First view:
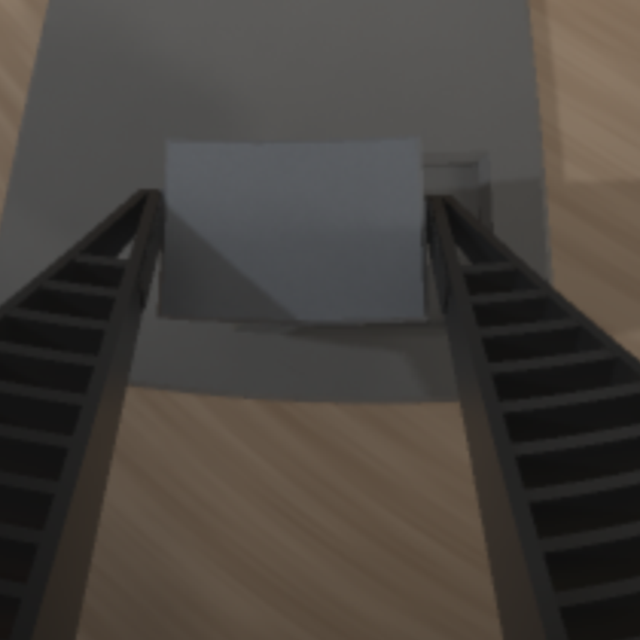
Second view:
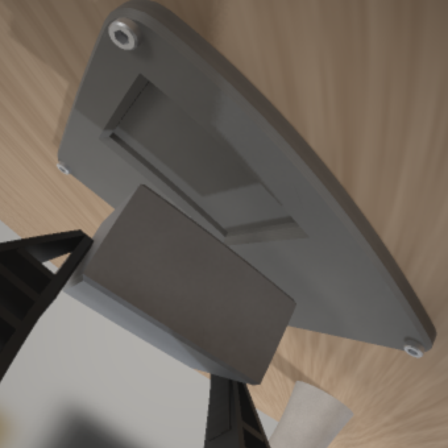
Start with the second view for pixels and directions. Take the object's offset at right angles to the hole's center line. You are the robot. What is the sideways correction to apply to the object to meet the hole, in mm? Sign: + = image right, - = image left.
-11.0 mm

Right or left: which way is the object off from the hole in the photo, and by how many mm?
Right, 11.0 mm

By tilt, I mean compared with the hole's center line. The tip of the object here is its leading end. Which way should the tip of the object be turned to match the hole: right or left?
Right

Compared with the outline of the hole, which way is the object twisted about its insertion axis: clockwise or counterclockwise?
It's twisted counterclockwise.

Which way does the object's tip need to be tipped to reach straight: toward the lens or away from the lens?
Toward the lens, by 5°.

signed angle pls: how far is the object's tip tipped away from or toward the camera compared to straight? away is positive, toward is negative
+5°
